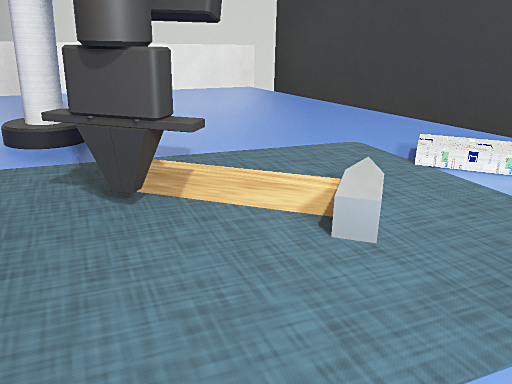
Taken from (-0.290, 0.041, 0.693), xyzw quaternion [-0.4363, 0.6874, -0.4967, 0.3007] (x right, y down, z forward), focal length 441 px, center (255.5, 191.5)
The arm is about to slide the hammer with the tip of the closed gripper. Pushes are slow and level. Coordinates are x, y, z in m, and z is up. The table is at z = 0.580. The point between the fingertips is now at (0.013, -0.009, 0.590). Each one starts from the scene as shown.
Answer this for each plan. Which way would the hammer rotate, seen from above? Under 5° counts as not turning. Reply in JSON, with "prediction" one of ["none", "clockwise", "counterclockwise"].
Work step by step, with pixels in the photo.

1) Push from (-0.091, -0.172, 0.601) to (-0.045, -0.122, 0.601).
Center of mass: (346, 195)
Path: (413, 191) to (309, 180)
The line of the push goes through the center of mass.
That leaves almost no lever to turn it.
Answer: {"prediction": "none"}

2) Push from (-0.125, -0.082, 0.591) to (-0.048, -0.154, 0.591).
Center of mass: (346, 195)
Path: (326, 252) to (347, 190)
Looking along the push, its line passes 0.001 m left of the center of mass.
That leaves almost no lever to turn it.
Answer: {"prediction": "none"}

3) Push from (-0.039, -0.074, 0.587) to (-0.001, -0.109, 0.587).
Center of mass: (346, 195)
Path: (242, 205) to (263, 183)
Looking along the push, its line passes 0.065 m left of the center of mass.
Pushing on the left turns it clockwise.
Answer: {"prediction": "clockwise"}

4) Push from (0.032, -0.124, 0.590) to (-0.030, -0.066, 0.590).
Center of mass: (346, 195)
Path: (261, 167) to (226, 199)
Looking along the push, its line passes 0.077 m right of the center of mass.
Pushing on the right turns it counterclockwise.
Answer: {"prediction": "counterclockwise"}

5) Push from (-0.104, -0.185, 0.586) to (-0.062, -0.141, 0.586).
Center of mass: (346, 195)
Path: (439, 217) to (344, 205)
The line of the push goes through the center of mass.
That leaves almost no lever to turn it.
Answer: {"prediction": "none"}

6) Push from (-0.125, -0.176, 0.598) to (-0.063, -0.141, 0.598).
Center of mass: (346, 195)
Path: (458, 213) to (347, 189)
The line of the push goes through the center of mass.
That leaves almost no lever to turn it.
Answer: {"prediction": "none"}
